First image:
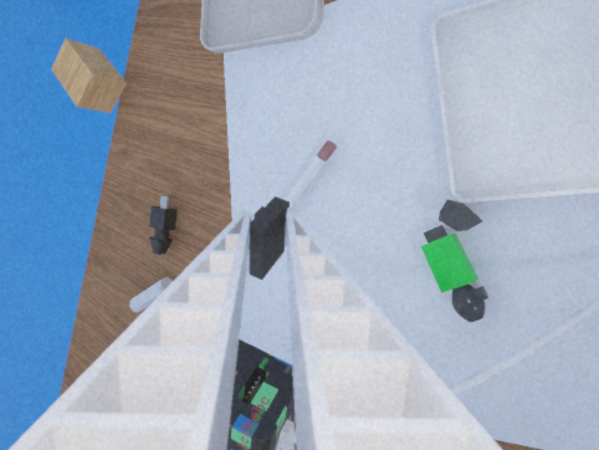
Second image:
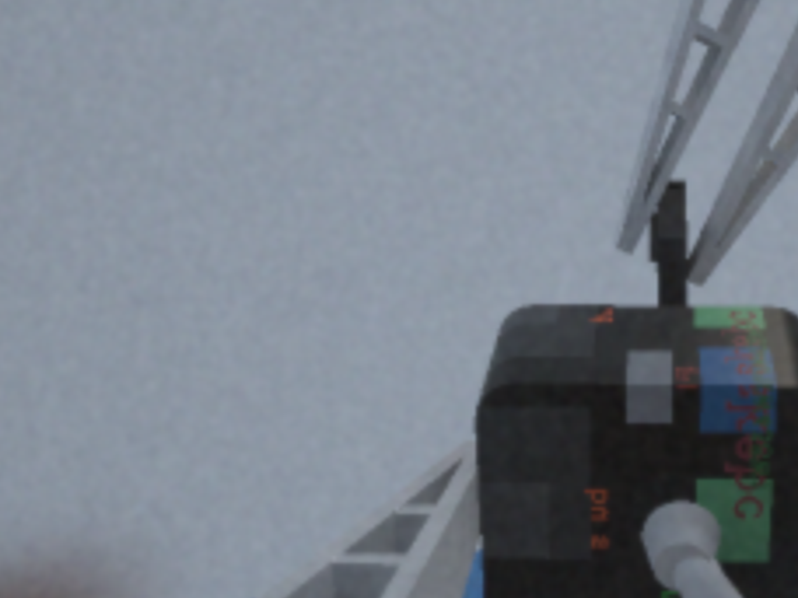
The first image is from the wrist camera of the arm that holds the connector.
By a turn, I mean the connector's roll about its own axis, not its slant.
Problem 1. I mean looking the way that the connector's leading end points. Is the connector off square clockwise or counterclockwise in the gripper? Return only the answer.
Clockwise

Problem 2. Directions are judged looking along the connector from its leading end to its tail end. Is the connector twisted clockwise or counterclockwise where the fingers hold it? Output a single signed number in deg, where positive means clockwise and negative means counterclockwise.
-29.4

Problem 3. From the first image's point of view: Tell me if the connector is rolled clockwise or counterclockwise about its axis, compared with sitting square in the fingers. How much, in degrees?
Clockwise, 29.4°

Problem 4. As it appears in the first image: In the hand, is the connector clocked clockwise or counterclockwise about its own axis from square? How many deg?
Clockwise, 29.4°
